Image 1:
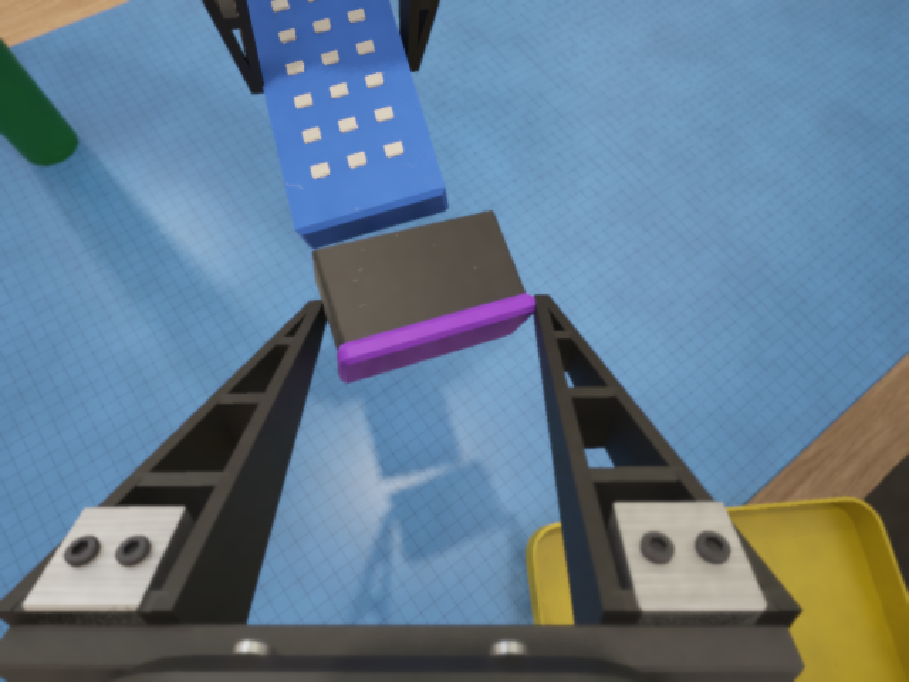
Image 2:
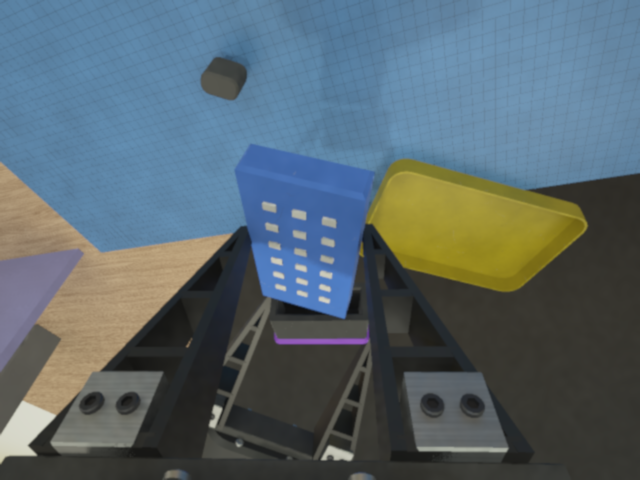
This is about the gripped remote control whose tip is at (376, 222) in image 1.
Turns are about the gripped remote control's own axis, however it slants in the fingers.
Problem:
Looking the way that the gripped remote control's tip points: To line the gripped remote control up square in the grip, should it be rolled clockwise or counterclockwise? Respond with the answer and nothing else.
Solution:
Counterclockwise
